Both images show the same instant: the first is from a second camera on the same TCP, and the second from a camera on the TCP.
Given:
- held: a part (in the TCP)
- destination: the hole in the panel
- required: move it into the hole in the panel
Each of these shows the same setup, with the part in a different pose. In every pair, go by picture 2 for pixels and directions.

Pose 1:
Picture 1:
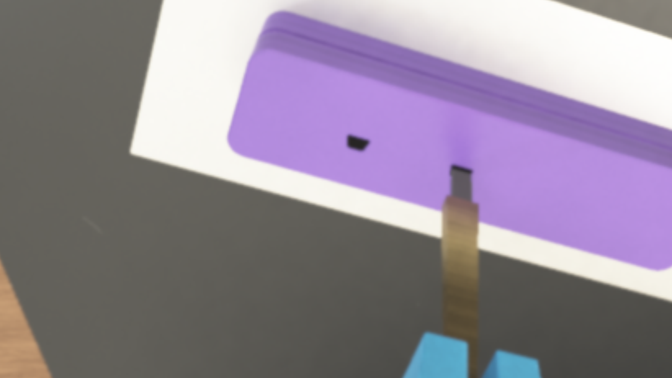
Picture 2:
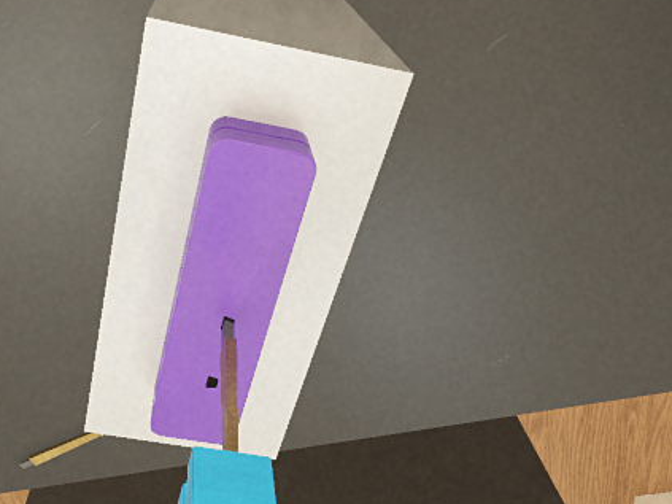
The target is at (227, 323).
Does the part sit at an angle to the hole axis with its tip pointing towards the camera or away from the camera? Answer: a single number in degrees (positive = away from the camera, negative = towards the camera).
0
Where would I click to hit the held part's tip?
(228, 326)

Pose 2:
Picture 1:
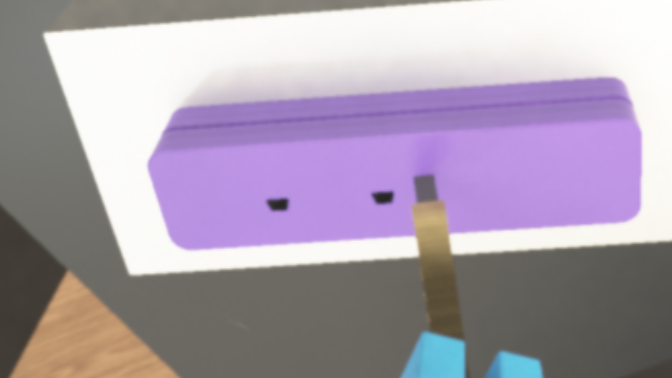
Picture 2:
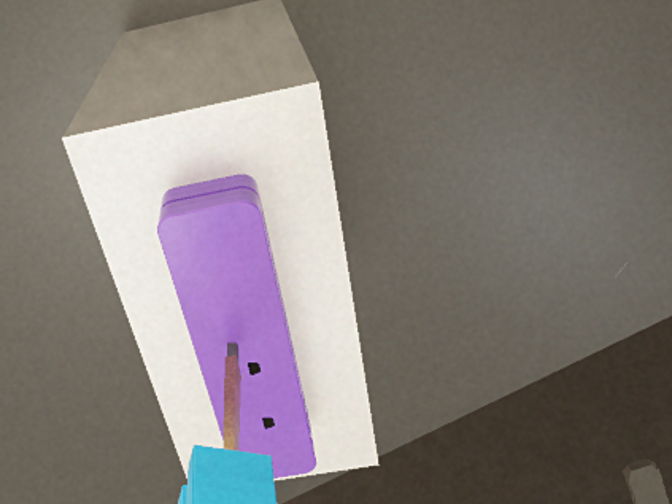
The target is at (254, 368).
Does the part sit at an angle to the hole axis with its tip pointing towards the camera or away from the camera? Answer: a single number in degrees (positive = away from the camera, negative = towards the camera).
7
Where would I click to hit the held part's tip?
(233, 348)

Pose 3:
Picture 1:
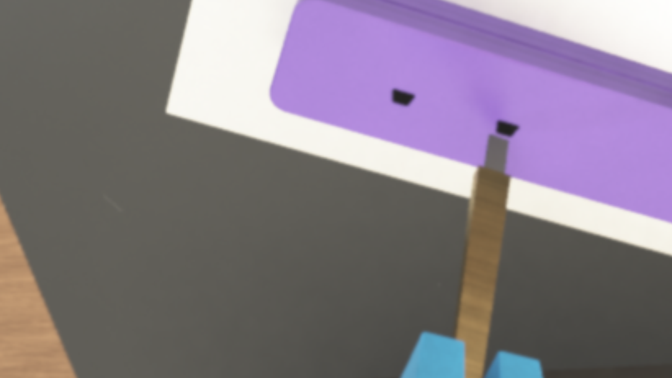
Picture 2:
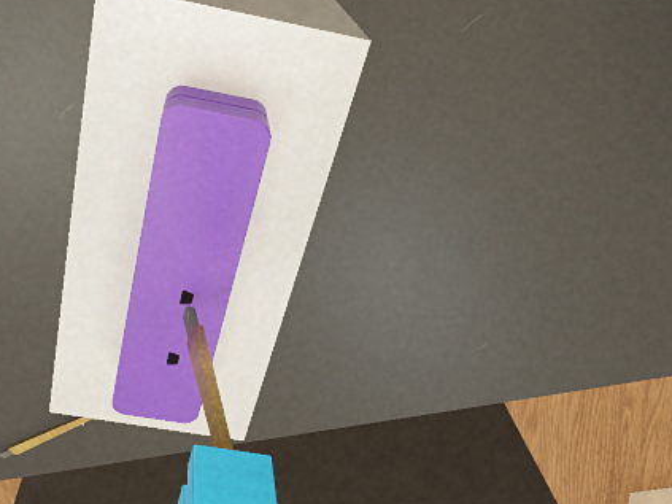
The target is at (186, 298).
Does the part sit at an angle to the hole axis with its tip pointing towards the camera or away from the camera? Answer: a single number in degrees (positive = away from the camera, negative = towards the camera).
-5
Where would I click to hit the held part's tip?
(189, 311)
